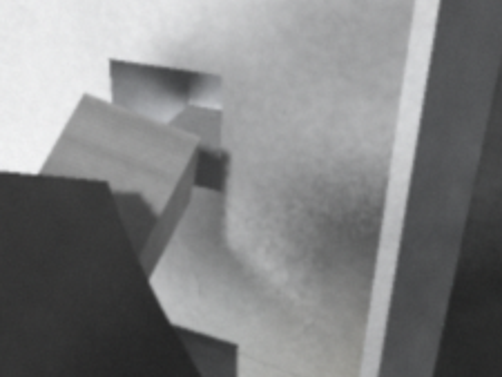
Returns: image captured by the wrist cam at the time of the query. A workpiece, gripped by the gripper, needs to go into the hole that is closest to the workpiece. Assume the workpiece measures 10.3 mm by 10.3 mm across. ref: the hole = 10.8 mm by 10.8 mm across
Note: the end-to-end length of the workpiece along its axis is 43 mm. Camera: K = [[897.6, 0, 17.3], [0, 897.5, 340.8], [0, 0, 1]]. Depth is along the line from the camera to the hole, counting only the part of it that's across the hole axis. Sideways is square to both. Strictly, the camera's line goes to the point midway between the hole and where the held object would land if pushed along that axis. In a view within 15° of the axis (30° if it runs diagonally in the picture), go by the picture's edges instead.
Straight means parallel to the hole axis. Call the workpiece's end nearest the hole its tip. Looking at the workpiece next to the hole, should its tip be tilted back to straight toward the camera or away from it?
Its tip should be tilted back away from the camera.
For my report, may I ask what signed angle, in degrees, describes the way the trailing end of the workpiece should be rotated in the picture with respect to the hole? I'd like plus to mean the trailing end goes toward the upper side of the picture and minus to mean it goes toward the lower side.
+18°
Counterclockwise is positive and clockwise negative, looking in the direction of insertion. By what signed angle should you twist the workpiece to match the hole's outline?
+18°
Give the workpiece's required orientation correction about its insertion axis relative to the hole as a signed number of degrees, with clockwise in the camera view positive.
-18°
